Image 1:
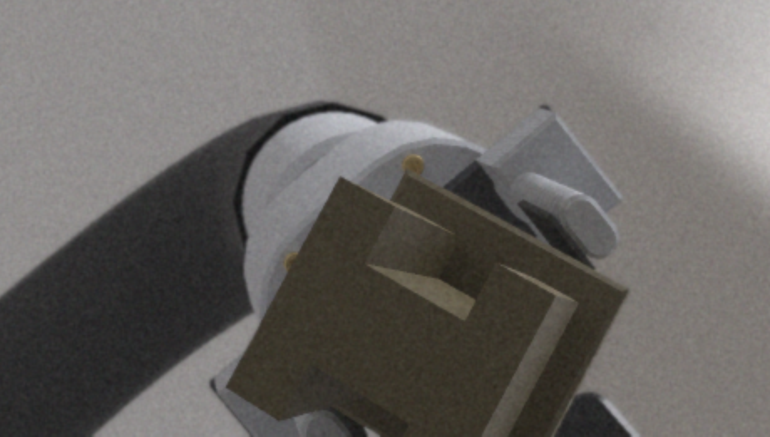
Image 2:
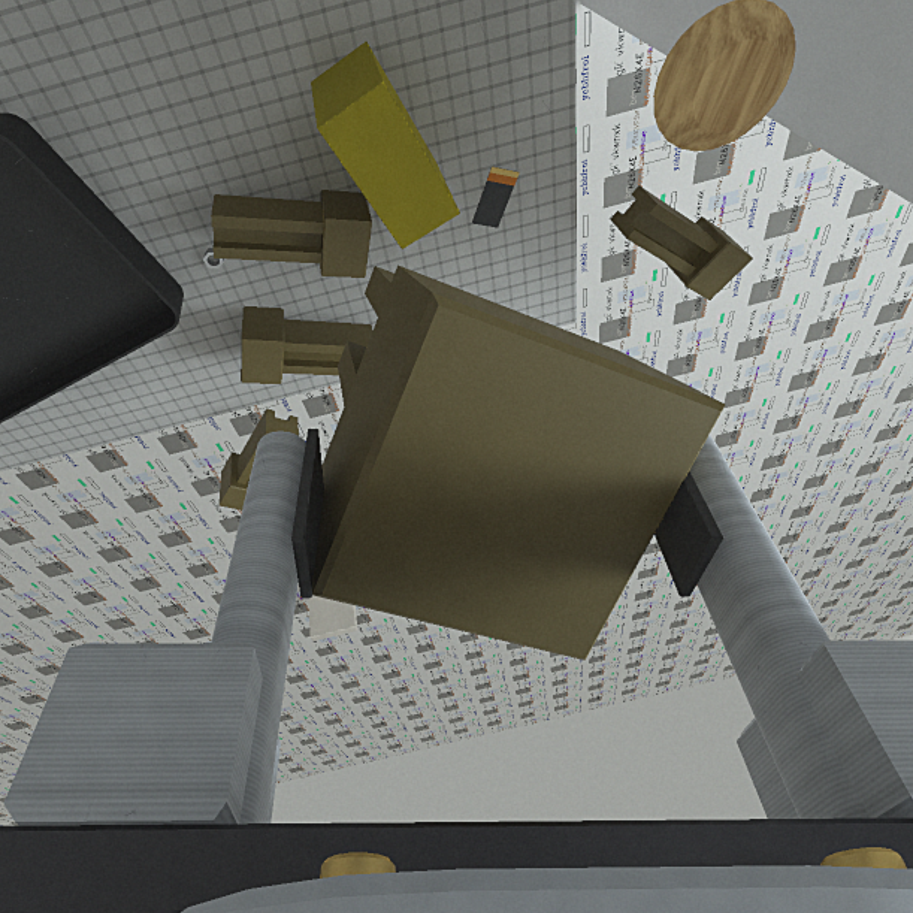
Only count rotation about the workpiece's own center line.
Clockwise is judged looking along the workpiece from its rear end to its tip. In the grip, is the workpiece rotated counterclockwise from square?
No
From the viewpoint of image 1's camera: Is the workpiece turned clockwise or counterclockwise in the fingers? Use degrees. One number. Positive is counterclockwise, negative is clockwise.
20.9
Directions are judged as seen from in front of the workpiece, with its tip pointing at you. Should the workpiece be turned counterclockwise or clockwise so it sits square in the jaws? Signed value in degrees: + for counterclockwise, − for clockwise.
-20.9
